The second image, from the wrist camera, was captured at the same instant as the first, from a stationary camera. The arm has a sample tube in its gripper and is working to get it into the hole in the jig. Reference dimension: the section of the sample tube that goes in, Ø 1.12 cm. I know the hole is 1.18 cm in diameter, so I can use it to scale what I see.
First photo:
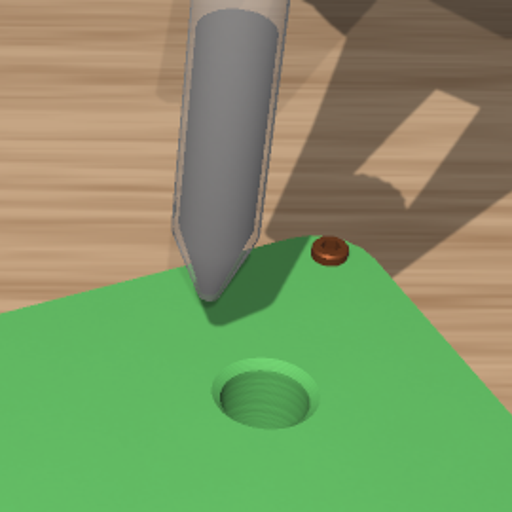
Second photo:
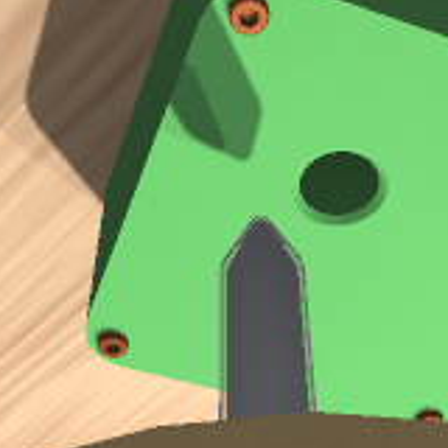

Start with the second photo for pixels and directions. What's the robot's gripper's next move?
Move the sample tube 11.7 mm right and 2.0 mm to the far side. Then slide it straight in.
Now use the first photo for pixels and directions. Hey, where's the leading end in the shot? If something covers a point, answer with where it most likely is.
(208, 294)
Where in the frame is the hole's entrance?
(265, 392)
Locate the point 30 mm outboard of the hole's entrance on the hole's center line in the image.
(292, 196)
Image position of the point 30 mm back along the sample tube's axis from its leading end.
(230, 87)
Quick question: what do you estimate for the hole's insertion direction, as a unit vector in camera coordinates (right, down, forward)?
[-0.03, 0.64, 0.77]
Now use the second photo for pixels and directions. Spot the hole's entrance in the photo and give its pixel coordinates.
(339, 188)
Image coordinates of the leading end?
(260, 222)
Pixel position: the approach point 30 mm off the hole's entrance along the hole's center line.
(358, 336)
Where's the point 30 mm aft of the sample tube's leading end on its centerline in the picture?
(266, 384)
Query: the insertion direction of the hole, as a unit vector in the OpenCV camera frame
[0.00, -0.68, 0.73]
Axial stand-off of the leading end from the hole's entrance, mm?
8.7 mm
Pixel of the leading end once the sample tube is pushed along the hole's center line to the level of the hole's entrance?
(259, 184)
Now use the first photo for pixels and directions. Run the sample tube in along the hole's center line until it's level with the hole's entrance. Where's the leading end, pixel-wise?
(203, 347)
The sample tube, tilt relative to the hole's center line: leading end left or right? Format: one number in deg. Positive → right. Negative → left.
0
